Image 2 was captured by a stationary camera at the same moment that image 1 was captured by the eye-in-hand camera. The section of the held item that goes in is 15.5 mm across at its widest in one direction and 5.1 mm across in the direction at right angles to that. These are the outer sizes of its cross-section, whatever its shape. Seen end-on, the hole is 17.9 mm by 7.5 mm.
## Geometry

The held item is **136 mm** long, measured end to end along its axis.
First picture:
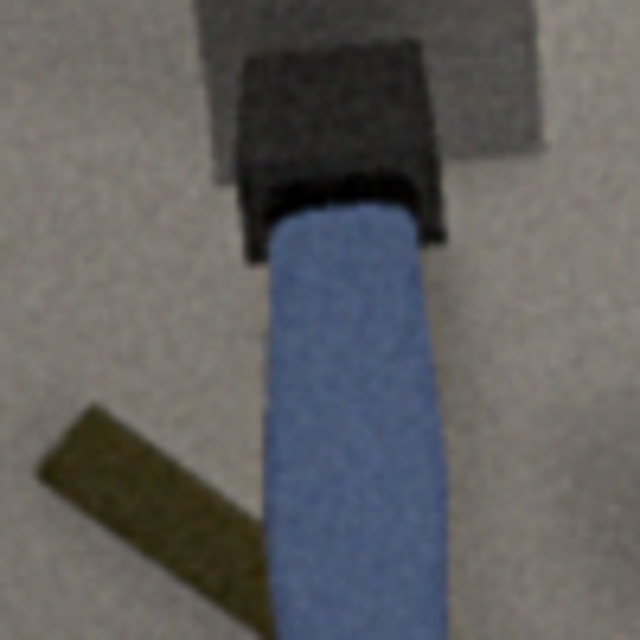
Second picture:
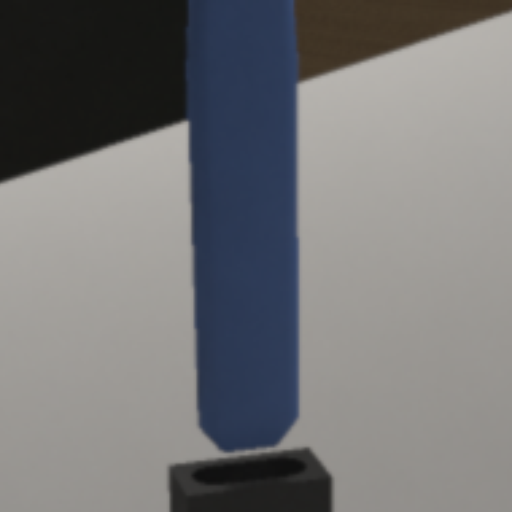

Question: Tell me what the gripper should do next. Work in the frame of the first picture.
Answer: It's lined up and straight, so push it straight in.
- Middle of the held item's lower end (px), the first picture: [342, 221]
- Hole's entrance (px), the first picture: [341, 206]
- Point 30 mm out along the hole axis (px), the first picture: [347, 329]
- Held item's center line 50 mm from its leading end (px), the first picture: [353, 457]
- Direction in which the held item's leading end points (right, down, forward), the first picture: [-0.08, -0.29, 0.95]
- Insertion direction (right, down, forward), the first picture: [-0.08, -0.29, 0.95]
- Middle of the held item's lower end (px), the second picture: [249, 446]
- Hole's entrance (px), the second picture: [249, 470]
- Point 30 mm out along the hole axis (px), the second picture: [246, 276]
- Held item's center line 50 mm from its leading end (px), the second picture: [242, 103]
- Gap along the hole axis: 4 mm
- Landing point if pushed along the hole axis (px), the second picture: [249, 470]
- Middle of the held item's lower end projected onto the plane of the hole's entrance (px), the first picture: [341, 206]
